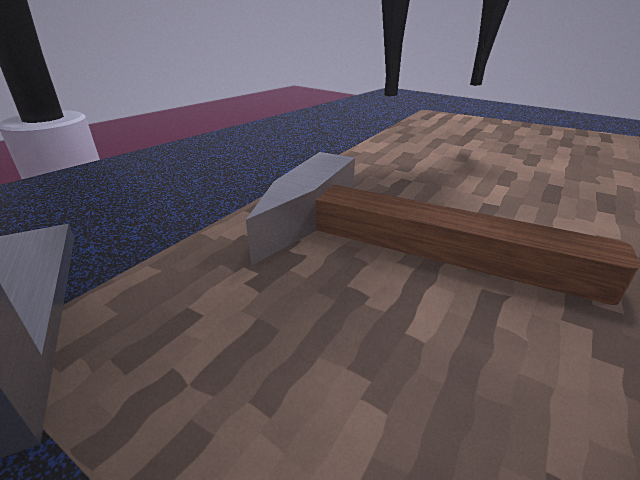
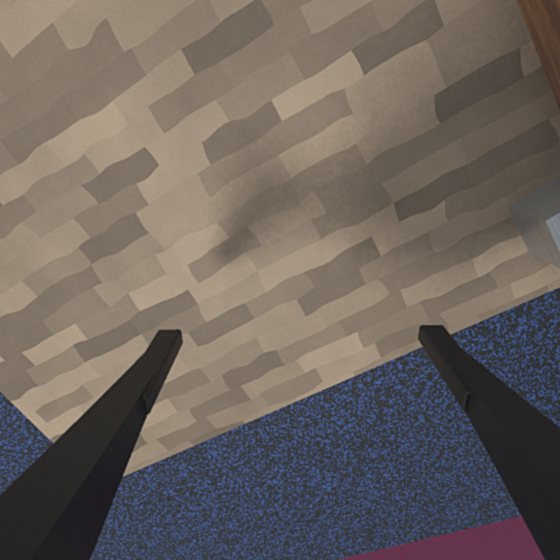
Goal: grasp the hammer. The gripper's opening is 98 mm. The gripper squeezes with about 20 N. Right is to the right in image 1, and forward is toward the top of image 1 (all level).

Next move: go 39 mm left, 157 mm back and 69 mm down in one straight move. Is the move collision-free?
No
